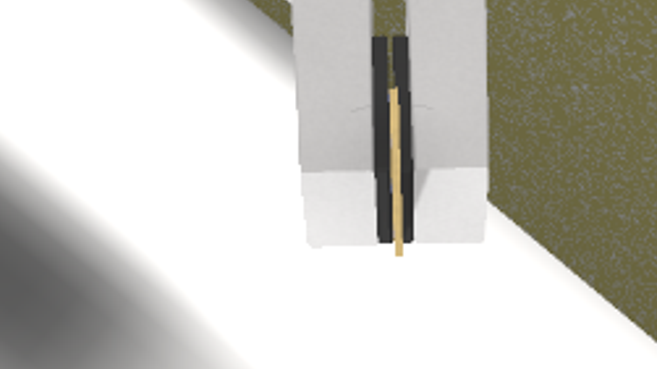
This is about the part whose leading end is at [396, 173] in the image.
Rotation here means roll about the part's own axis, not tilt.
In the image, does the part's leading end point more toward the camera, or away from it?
Toward
